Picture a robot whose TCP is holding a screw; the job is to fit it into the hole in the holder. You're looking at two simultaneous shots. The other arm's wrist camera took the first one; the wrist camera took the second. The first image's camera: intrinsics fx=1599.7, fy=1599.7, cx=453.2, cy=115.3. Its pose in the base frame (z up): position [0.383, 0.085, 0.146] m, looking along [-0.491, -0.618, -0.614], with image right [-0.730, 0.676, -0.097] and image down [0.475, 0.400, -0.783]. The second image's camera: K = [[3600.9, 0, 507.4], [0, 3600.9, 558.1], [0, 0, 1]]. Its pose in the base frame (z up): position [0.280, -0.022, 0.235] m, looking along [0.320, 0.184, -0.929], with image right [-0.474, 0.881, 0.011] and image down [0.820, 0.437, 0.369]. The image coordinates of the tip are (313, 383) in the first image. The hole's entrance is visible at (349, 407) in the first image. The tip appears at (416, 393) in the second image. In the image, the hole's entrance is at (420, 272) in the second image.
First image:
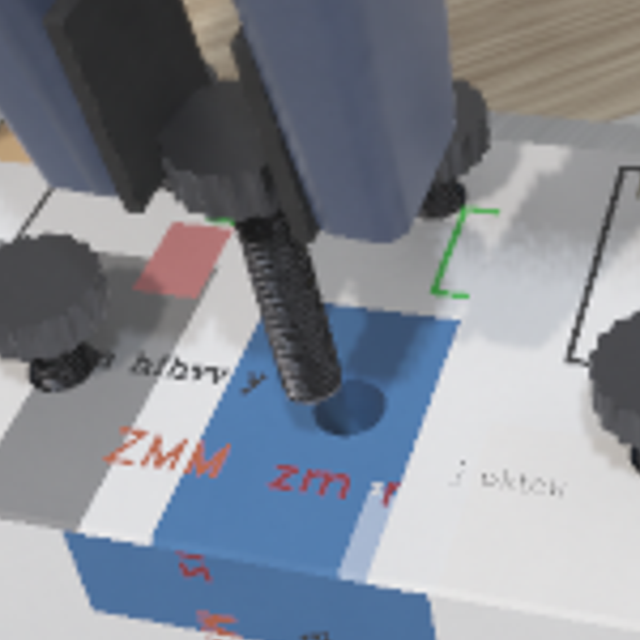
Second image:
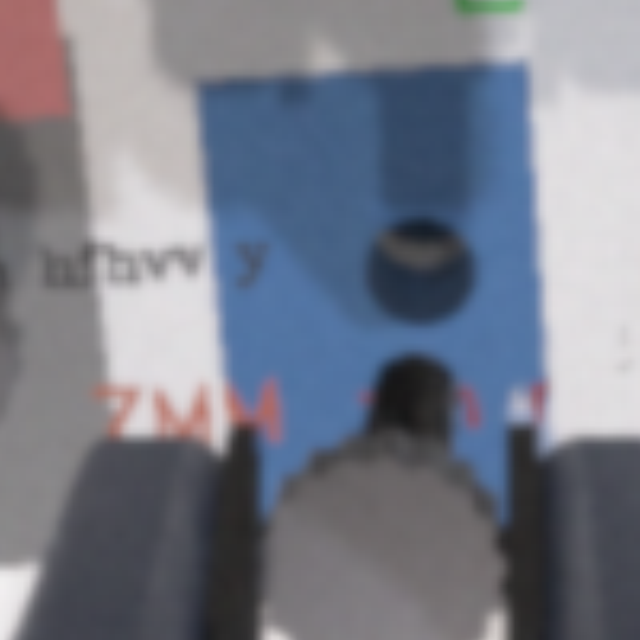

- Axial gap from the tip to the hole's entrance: 8 mm

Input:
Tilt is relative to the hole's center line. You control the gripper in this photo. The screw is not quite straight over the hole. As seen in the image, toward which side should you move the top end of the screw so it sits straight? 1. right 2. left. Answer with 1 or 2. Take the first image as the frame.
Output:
1

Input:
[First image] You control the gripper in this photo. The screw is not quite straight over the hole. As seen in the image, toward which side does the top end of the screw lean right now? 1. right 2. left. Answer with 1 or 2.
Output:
2

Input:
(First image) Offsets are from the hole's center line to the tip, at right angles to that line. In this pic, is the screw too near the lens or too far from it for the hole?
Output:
Too near

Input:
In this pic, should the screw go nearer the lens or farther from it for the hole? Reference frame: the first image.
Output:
Farther
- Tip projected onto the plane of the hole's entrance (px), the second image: (418, 348)
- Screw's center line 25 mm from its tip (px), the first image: (244, 141)
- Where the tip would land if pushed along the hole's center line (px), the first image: (327, 446)
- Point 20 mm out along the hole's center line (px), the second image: (416, 388)
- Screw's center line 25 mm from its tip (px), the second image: (383, 563)
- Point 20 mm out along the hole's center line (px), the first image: (314, 235)
